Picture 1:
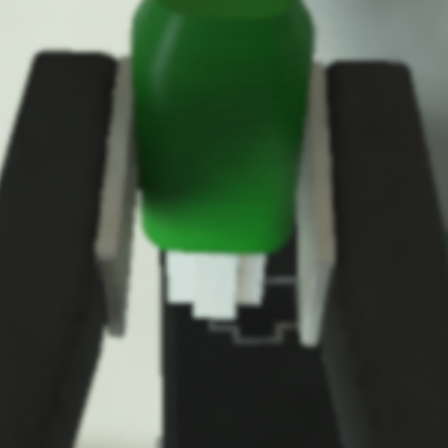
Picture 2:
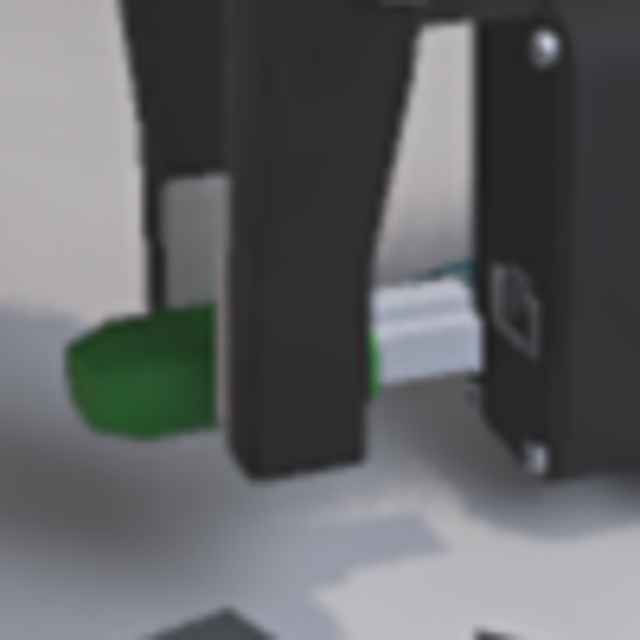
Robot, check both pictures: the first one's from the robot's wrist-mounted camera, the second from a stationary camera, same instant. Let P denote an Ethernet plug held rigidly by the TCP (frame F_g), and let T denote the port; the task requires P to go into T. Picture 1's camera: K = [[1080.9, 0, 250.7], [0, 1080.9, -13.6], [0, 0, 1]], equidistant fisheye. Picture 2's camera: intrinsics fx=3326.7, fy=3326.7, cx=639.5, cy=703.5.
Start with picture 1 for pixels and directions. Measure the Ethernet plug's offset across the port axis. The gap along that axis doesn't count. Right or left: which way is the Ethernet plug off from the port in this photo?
It's off to the left.

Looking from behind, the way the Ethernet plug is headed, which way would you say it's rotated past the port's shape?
Clockwise.

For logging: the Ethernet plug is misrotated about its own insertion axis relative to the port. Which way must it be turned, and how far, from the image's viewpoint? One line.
counterclockwise 4 degrees

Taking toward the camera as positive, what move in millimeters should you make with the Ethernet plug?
-3.2 mm

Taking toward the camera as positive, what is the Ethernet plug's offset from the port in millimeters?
3.2 mm
